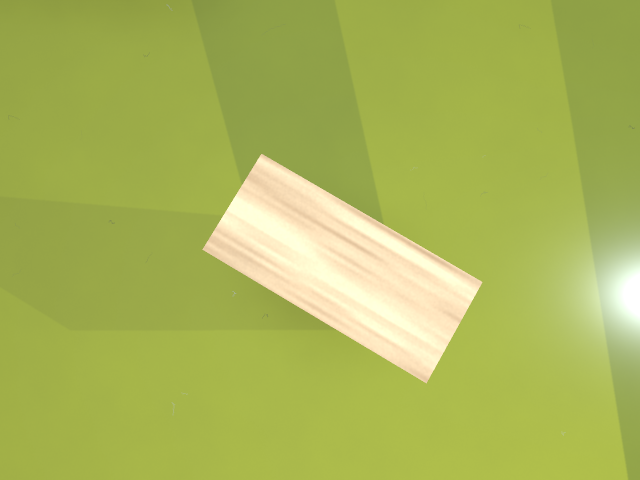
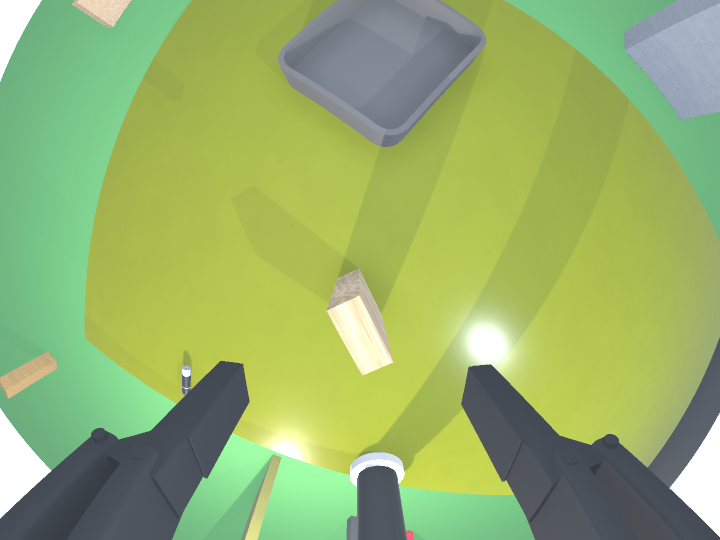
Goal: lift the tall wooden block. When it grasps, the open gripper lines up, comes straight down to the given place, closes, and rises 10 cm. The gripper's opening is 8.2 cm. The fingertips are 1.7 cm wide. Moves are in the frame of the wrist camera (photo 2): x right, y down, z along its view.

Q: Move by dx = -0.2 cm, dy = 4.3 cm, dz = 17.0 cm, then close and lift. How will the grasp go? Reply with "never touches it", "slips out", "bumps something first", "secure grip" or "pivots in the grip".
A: slips out
